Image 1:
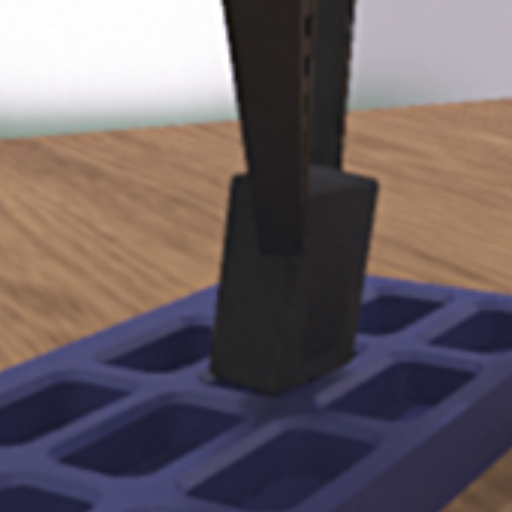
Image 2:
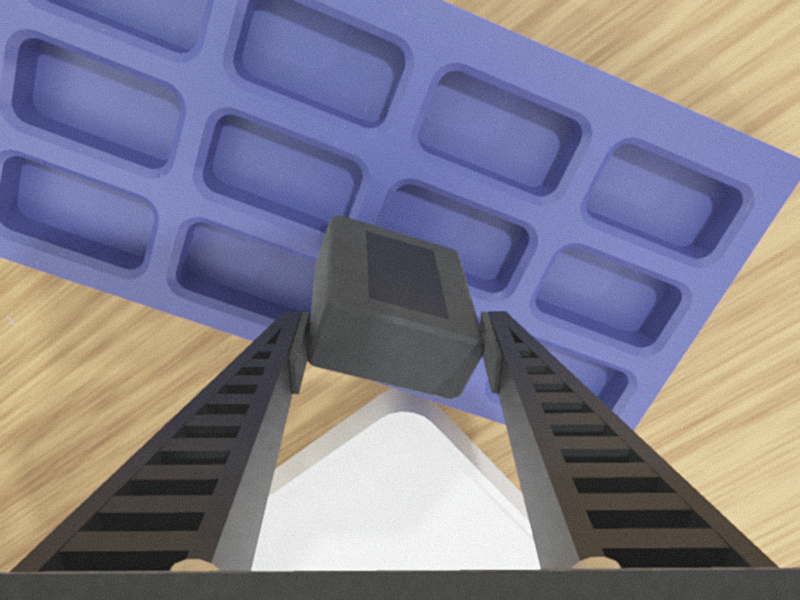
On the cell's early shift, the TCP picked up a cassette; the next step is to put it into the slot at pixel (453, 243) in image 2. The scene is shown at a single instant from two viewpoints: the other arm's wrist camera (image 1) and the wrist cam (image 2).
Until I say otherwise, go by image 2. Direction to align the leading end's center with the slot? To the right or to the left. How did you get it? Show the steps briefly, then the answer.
Leading end at (387, 258), slot at (453, 243)
Gap along the axis ≈ 4.1 mm
Pushed straight in, it lands at (387, 253)
Its miss has a component of 66.5 px to the left
Scale that way ≈ 4.03 px/mm
Offset = 66.5 / 4.03 = 16.5 mm
Answer: right
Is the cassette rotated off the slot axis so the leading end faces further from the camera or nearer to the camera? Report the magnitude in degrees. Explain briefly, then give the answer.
If it were straight, the cassette would be seen about 21° from end-on
It's seen about 30° from end-on
Its rear end leans 30 - 21 = 9° further from the camera, so its leading end points nearer to the camera
Answer: 9° nearer
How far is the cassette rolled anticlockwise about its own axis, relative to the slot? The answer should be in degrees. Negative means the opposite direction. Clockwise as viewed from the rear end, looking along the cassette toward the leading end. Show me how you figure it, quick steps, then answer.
Across its leading end, its midline runs from (326, 241) to (445, 275)
Matched to the slot, that would run from (326, 239) to (445, 277)
So it's rolled about 2° anticlockwise
Answer: 2
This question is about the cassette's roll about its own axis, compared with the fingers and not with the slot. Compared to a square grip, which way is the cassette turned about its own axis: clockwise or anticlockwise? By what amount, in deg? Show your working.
Across its leading end, its midline runs from (326, 241) to (445, 275)
Square in the fingers, that would run from (323, 260) to (450, 257)
So it's rolled about 20° clockwise
Answer: 20° clockwise
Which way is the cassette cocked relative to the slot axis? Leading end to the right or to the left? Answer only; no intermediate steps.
left
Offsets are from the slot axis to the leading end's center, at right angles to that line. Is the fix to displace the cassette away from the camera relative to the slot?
No
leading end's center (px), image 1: (282, 369)
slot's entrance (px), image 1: (285, 361)
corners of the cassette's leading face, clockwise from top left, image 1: (209, 375), (291, 346), (350, 363), (273, 395)
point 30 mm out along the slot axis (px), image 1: (282, 221)
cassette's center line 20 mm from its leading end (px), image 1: (296, 270)
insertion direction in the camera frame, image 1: [0.01, 0.93, 0.37]
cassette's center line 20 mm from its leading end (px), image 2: (392, 304)
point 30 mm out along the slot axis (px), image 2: (465, 292)
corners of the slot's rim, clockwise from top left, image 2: (399, 180), (536, 233), (502, 300), (371, 252)
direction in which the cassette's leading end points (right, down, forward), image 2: [-0.07, -0.55, 0.84]
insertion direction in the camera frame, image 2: [-0.01, -0.42, 0.91]
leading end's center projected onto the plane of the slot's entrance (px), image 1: (283, 388)
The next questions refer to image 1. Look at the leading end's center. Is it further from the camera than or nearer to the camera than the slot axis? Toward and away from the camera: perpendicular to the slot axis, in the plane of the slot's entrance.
nearer
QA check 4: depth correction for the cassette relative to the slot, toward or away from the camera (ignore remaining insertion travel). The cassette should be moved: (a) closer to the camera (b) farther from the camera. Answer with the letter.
b
